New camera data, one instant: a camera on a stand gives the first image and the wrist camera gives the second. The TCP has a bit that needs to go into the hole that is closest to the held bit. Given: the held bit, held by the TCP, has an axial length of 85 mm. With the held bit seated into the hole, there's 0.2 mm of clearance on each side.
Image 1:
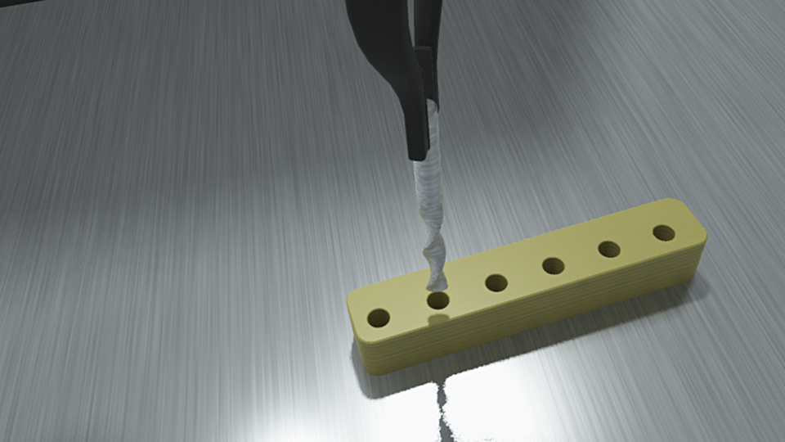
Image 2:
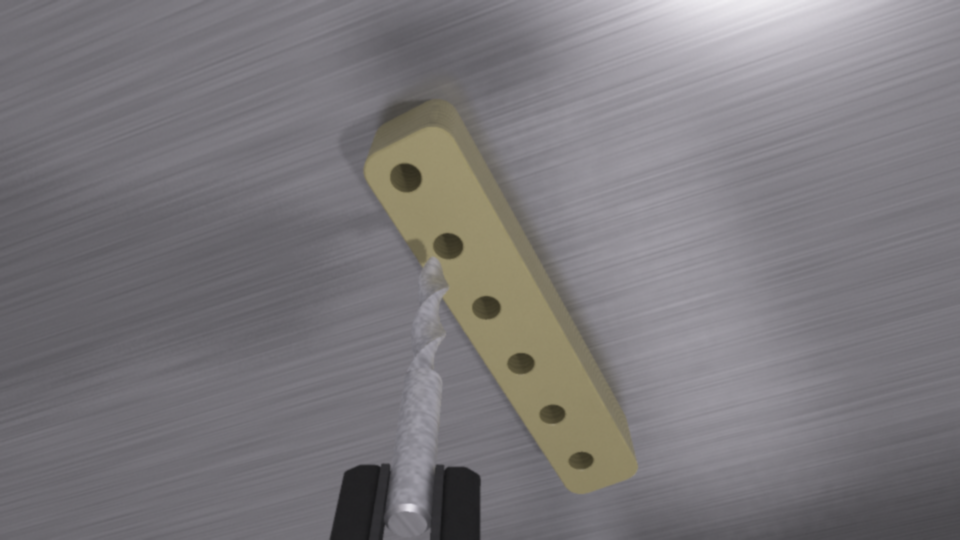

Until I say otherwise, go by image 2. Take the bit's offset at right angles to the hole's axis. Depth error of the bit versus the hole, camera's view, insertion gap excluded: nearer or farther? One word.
farther

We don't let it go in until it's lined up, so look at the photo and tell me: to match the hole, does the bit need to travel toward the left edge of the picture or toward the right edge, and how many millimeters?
Toward the right edge, 2.9 mm

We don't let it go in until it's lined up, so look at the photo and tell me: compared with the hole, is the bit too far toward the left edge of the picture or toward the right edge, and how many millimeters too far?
Toward the left edge, 2.9 mm
